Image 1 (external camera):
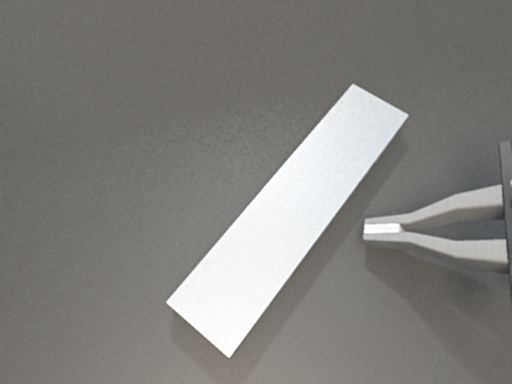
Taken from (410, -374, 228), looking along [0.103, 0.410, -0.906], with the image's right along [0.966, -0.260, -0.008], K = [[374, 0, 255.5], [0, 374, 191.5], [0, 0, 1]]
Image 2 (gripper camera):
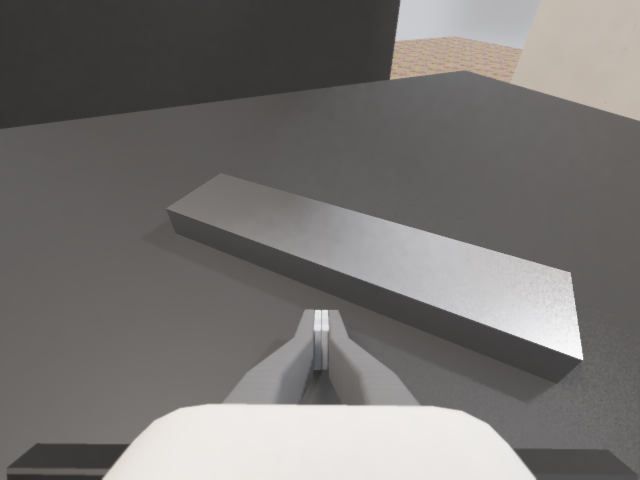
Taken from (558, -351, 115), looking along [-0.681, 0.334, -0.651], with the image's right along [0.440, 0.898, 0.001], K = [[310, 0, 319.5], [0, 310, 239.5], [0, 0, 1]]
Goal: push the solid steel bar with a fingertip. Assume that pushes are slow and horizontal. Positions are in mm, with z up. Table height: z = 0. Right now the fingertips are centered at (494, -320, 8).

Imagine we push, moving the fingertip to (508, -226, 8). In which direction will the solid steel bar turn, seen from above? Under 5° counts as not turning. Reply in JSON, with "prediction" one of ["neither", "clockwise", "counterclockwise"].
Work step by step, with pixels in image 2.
The push goes from (321, 327) to (512, 273).
In image 2, it goes mostly right.
The center of mass is at (343, 249).
The push's line passes below the center of mass.
Pushing right, below the center of mass, turns it counterclockwise.
Answer: {"prediction": "counterclockwise"}
